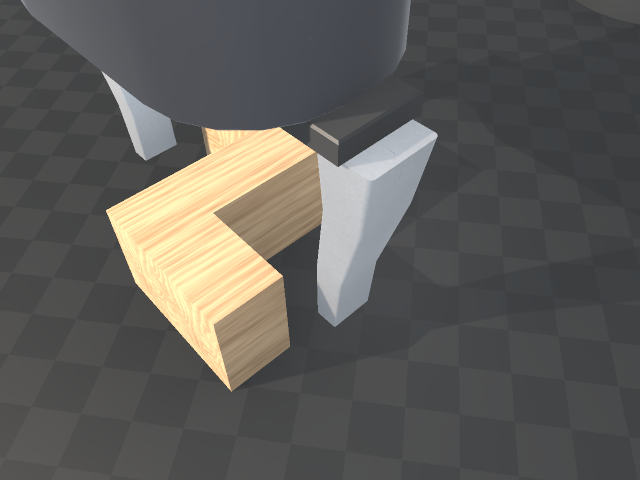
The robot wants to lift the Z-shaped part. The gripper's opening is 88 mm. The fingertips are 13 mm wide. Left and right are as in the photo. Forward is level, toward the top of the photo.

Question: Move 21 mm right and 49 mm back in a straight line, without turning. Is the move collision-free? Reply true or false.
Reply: false
